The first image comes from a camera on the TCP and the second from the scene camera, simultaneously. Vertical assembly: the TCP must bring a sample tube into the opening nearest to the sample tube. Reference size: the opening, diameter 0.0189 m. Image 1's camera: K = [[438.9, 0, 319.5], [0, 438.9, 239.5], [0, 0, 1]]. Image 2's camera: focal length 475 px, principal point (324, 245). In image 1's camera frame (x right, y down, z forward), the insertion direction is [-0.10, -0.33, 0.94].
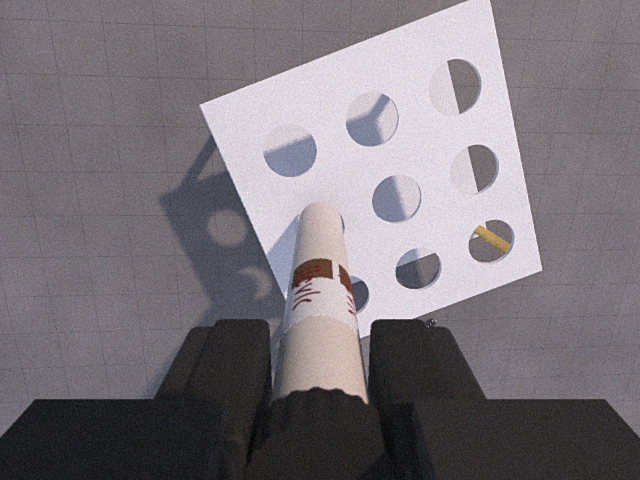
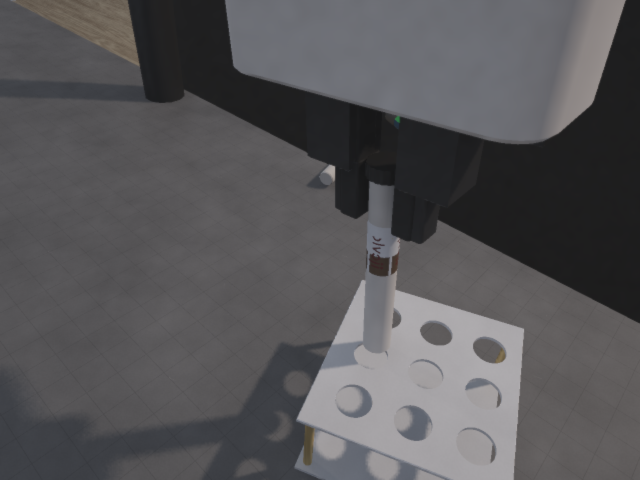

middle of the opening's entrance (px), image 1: (319, 229)
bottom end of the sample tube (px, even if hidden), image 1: (320, 221)
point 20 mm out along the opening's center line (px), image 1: (326, 247)
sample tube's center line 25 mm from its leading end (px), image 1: (320, 245)
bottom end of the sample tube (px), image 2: (376, 344)
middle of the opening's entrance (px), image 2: (371, 355)
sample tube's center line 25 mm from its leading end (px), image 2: (378, 310)
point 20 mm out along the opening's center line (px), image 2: (375, 331)
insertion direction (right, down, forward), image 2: [-0.06, 0.77, 0.64]
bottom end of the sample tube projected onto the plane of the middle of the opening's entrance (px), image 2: (375, 349)
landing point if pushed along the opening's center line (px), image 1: (318, 217)
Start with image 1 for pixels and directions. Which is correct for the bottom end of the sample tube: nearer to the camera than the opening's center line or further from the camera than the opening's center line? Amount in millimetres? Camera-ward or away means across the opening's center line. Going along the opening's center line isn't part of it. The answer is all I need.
4.4 mm nearer
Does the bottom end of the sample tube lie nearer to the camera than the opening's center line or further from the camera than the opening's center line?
nearer
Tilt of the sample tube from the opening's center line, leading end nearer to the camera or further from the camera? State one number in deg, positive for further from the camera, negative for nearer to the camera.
2
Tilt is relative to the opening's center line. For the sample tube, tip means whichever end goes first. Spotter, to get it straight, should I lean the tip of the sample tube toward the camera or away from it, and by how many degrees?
Toward the camera, 2°
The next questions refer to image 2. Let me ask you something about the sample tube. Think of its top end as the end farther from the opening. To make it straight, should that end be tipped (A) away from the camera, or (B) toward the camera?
B
